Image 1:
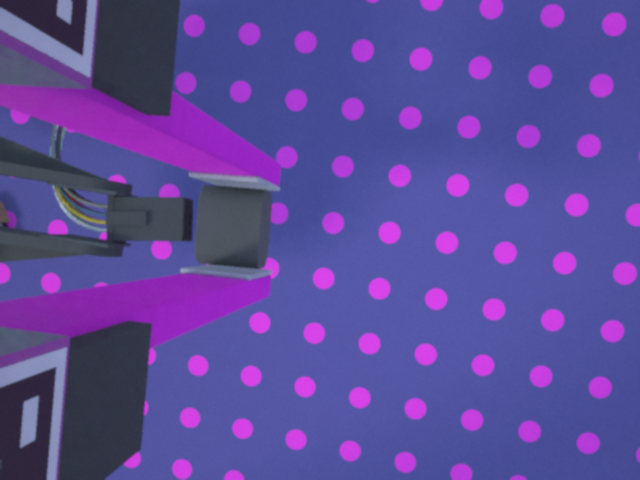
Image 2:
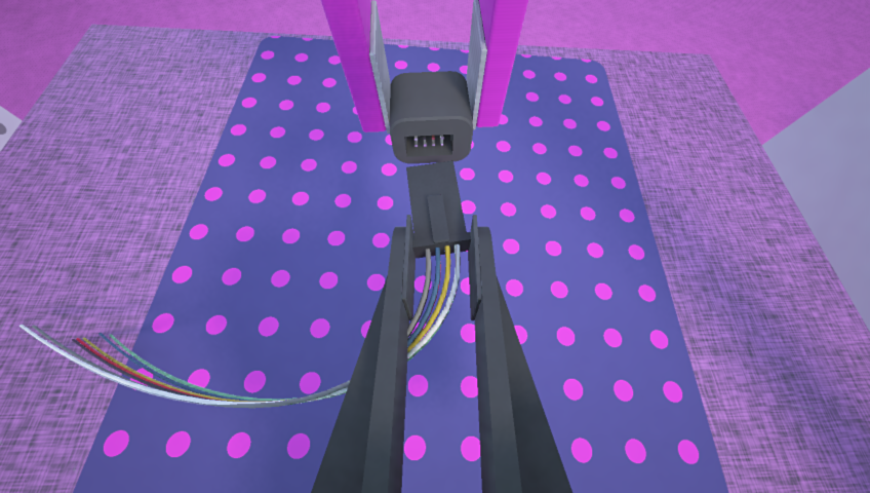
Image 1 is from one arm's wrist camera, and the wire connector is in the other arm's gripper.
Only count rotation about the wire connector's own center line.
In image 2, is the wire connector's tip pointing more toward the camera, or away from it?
Away
